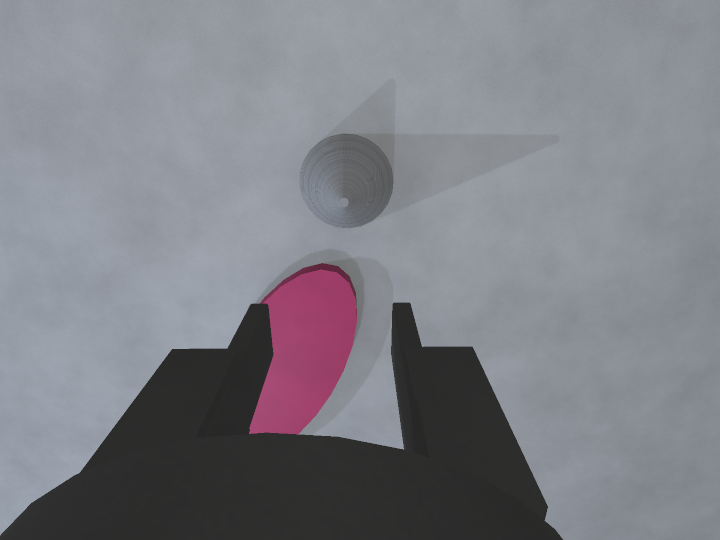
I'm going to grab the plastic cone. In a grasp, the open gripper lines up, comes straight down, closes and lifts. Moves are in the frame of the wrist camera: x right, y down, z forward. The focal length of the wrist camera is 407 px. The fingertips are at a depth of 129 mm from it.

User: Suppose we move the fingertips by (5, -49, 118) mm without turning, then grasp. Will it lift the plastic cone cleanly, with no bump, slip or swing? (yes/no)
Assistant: no

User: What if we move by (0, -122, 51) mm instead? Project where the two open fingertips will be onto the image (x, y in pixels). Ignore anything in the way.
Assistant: (296, 38) and (382, 37)

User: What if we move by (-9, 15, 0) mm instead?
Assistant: (244, 374) and (363, 373)
